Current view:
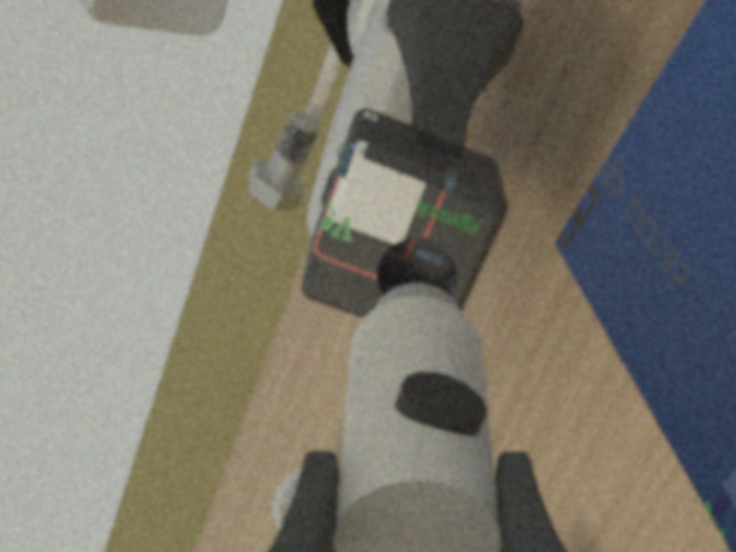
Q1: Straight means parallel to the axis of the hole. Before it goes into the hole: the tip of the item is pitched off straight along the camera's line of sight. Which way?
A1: Toward the lens
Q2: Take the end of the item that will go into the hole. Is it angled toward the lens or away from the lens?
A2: Toward the lens
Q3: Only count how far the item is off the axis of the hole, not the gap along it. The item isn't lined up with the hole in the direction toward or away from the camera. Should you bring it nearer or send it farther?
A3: Farther
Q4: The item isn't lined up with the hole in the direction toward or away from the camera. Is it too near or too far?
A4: Too near
